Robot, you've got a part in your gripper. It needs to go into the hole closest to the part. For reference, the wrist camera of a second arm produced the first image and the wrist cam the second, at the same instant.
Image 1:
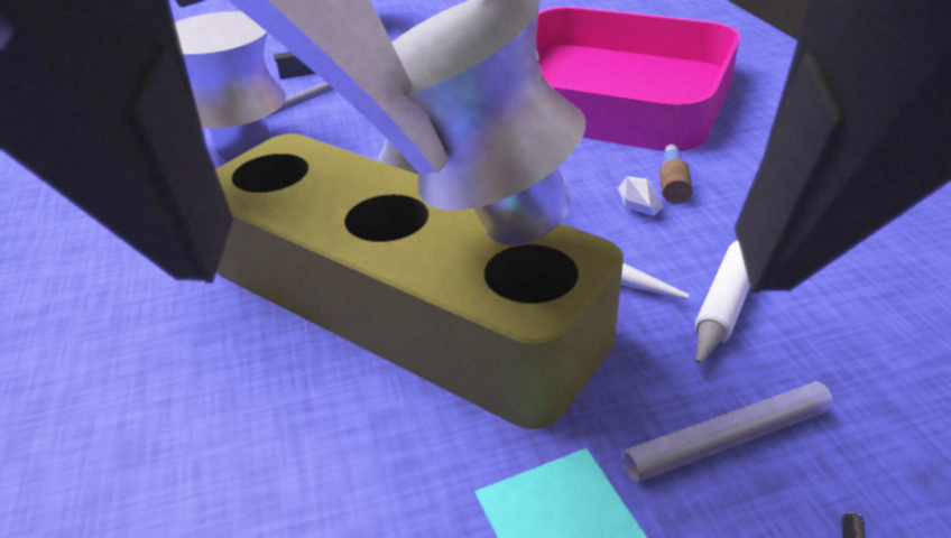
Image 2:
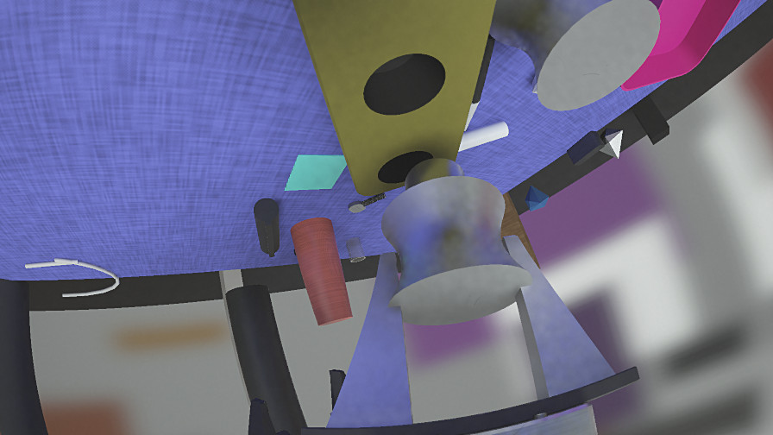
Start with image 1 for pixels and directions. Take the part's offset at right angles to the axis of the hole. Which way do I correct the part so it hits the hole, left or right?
right
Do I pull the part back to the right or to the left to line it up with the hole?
right
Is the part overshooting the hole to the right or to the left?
left
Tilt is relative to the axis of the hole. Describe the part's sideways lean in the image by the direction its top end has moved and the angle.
Left, 21°
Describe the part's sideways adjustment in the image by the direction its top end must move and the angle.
Right, 21°
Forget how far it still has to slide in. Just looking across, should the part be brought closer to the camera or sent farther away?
closer
